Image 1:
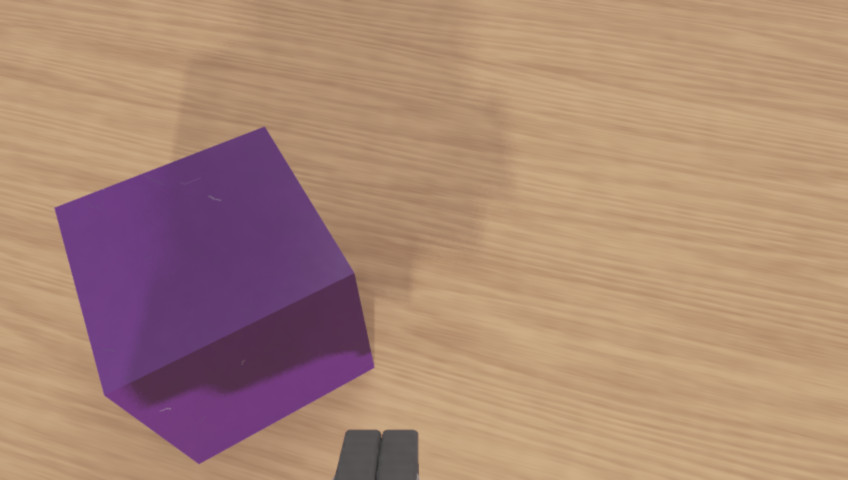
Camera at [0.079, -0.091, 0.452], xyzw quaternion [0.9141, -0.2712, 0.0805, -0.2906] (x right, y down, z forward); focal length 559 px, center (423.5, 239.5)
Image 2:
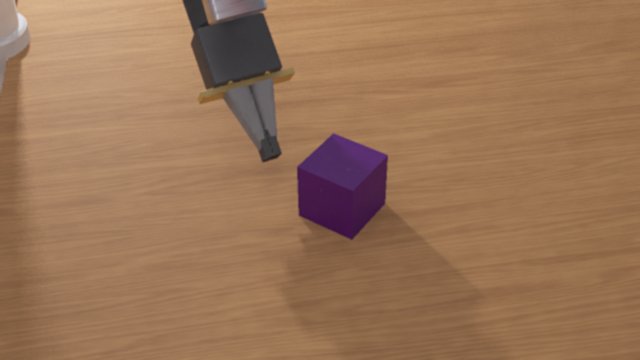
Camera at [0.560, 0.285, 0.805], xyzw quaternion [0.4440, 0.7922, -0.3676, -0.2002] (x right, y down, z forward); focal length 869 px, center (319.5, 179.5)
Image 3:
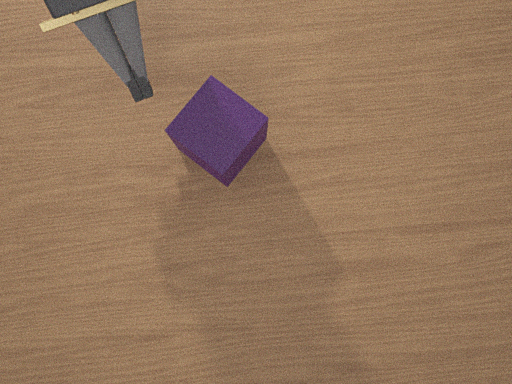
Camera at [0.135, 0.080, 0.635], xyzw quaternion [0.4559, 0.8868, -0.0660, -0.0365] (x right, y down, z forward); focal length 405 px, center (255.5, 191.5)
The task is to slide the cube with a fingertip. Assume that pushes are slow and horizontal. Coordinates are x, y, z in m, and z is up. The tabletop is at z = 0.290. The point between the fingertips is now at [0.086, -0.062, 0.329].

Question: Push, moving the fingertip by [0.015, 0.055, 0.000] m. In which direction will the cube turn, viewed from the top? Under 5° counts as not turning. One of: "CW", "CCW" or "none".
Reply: CCW

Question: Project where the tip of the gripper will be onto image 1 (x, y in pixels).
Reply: [325, 252]

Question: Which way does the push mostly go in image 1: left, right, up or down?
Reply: up

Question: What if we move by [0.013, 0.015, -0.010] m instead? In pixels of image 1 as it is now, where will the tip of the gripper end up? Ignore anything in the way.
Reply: [400, 390]
